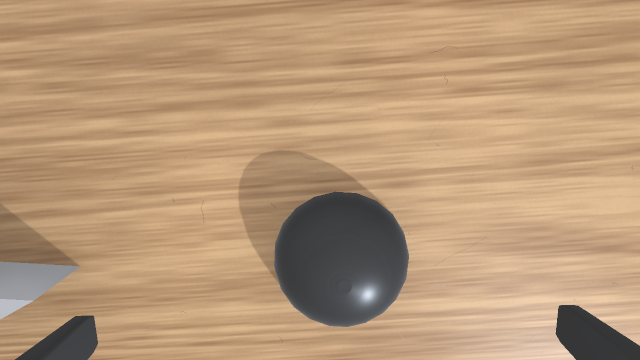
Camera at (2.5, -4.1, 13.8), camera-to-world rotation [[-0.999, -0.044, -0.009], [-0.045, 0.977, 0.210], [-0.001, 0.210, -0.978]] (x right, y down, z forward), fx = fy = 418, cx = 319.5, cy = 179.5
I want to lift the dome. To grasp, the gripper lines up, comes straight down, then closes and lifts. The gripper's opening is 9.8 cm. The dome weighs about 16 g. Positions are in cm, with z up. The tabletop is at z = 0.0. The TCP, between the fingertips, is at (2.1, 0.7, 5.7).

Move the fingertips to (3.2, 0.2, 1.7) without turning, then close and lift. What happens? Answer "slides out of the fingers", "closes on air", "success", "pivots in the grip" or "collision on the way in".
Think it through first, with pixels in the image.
Open fingertips: (129, 239) and (450, 232)
Their height above the table: 1.7 cm
Way in: clear.
The fingers overlap it by 0.4 cm from their tips.
They meet a corner or a slope.
That's too steep for friction to hold.
Answer: slides out of the fingers

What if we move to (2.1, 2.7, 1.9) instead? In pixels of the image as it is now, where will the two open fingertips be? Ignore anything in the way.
(164, 316) and (478, 310)
